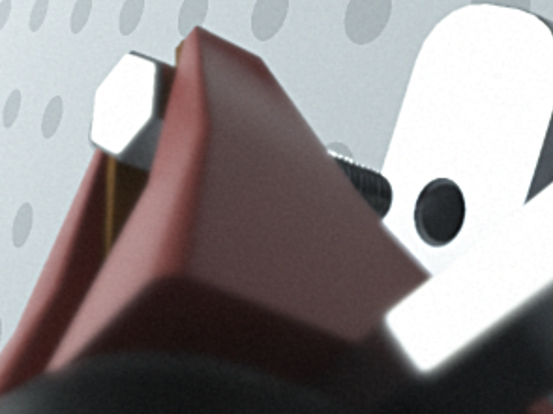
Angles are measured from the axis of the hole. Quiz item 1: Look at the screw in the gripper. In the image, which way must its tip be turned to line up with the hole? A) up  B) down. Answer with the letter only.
A
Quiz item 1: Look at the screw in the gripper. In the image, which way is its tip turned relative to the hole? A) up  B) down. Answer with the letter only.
B
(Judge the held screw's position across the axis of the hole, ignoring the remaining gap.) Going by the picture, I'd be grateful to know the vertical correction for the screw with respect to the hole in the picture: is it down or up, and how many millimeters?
Up, 0.8 mm
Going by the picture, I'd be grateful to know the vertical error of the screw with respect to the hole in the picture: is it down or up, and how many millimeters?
Down, 0.8 mm
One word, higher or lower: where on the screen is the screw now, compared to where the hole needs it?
lower
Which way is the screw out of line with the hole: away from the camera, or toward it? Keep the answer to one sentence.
It is out of line toward the camera.
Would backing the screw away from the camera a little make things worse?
No
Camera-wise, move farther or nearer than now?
Farther
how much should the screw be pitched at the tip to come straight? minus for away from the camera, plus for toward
+4.6°
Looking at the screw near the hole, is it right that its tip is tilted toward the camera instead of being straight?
No
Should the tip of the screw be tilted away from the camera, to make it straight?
No
